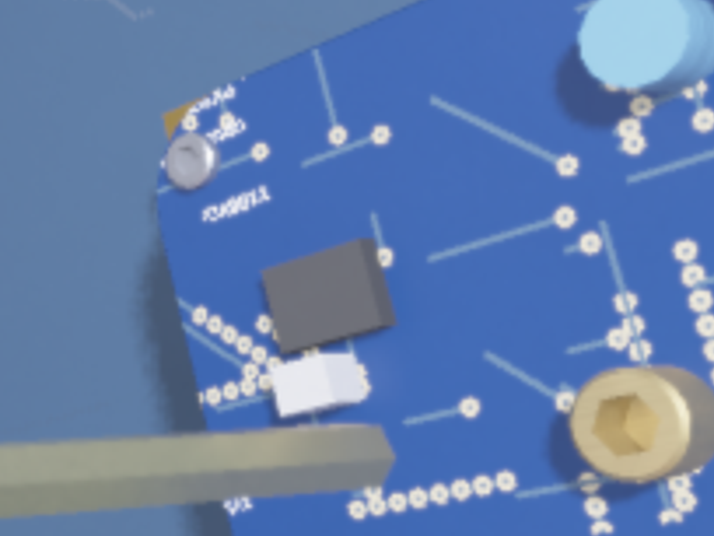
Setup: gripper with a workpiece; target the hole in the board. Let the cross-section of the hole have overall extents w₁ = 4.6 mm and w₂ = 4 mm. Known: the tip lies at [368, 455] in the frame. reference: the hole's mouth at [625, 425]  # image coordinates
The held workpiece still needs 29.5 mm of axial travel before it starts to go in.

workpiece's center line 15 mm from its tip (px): [174, 468]
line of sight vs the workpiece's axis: 40°
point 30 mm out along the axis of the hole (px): [387, 450]
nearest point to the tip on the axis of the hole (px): [392, 449]
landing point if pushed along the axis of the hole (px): [603, 430]
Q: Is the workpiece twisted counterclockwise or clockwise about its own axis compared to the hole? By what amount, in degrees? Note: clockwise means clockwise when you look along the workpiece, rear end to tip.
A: 16° clockwise
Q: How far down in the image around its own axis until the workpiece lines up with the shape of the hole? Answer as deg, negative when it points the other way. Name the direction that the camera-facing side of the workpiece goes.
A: -16
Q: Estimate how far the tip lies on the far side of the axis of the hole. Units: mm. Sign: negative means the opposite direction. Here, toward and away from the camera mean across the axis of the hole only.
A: 1.5
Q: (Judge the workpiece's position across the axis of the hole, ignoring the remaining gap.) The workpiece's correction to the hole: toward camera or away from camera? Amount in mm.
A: Toward camera, 1.5 mm.
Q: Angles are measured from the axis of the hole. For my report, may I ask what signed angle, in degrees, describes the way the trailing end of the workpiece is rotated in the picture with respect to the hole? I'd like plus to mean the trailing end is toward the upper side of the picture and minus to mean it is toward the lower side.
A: +2°
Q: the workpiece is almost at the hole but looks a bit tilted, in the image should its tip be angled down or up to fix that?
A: its tip should be angled up.
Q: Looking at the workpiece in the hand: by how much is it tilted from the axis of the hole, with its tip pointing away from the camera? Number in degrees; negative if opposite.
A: -9
